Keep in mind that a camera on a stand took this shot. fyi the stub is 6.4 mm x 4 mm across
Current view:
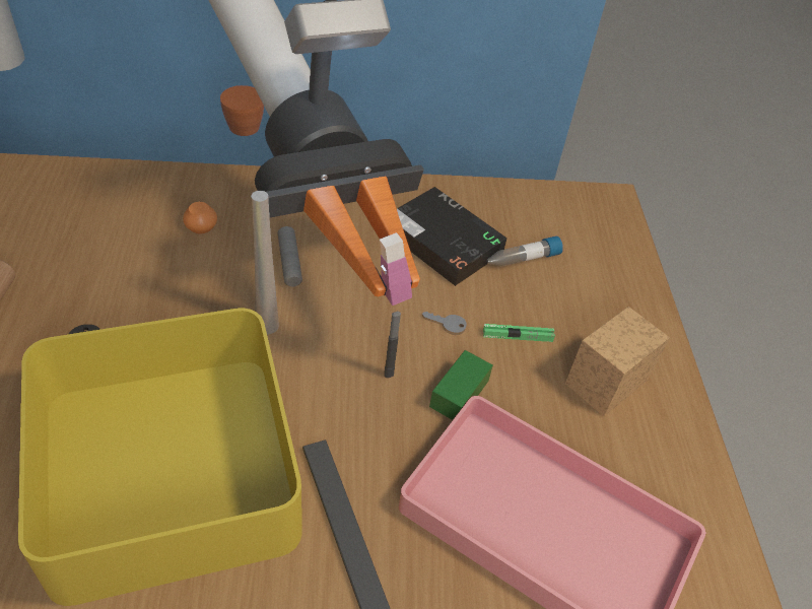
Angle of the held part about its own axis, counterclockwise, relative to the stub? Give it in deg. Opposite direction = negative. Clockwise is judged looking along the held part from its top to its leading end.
+1
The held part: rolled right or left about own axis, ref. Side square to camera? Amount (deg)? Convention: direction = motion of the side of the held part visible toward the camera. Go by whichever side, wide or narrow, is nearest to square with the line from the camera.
20° right
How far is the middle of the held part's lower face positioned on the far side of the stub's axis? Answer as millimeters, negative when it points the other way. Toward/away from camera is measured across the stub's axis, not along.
+1.2
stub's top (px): (396, 312)
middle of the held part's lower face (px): (398, 296)
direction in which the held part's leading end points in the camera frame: [0.09, 0.69, 0.72]
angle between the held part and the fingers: 78°
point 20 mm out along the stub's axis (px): (398, 293)
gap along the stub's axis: 16.0 mm
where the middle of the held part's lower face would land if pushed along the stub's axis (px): (396, 311)
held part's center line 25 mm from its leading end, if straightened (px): (401, 270)
